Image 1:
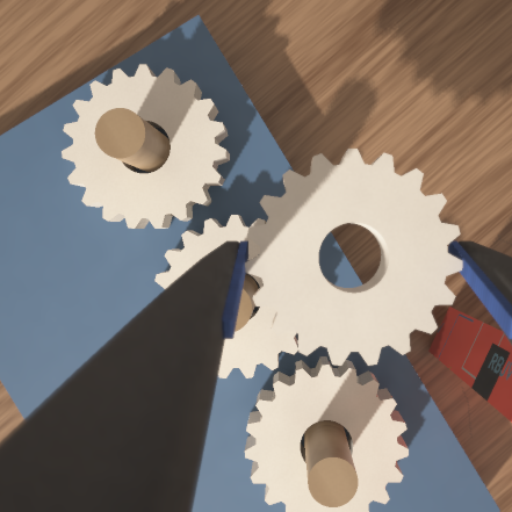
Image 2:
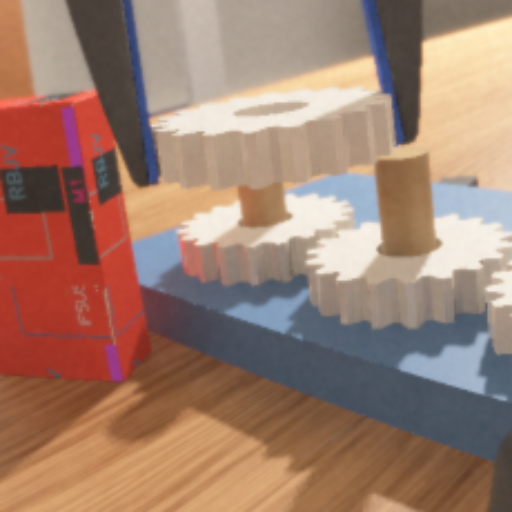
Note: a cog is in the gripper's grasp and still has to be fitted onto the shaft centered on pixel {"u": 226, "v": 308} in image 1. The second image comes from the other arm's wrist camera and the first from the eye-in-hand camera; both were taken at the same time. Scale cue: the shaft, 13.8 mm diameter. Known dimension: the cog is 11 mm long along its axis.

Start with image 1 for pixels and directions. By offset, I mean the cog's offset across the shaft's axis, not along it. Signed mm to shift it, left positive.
33 mm
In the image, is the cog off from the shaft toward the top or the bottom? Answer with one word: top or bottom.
top
